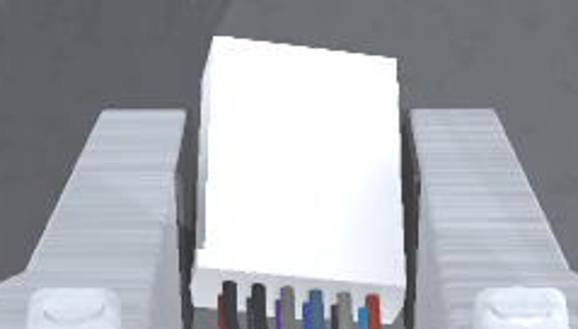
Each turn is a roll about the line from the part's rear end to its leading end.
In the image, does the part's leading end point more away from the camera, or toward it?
away

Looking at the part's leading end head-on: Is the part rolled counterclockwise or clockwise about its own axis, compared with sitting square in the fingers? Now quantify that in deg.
counterclockwise, 12.1°
